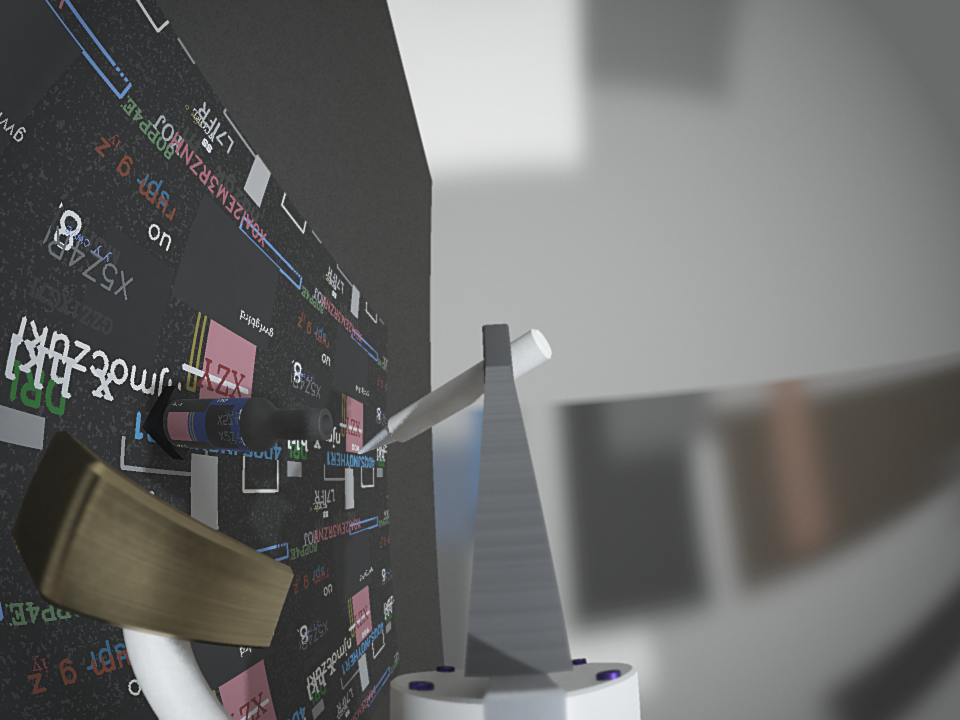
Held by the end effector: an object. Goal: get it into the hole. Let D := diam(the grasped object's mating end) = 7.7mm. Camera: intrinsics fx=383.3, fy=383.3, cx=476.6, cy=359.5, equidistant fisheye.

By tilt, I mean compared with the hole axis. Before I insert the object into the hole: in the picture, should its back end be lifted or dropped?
Dropped
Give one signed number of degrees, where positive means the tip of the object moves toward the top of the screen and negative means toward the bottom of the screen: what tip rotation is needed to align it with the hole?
22
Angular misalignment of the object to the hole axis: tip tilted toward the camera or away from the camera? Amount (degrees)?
Away, 26°
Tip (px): (359, 452)
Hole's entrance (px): (326, 424)
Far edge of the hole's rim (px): (330, 424)
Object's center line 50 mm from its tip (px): (449, 399)
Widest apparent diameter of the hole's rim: 20 px
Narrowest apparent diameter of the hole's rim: 9 px
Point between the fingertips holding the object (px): (496, 358)
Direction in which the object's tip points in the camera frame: [-0.78, 0.49, 0.38]
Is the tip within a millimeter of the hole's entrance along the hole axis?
No
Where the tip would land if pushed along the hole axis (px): (327, 452)
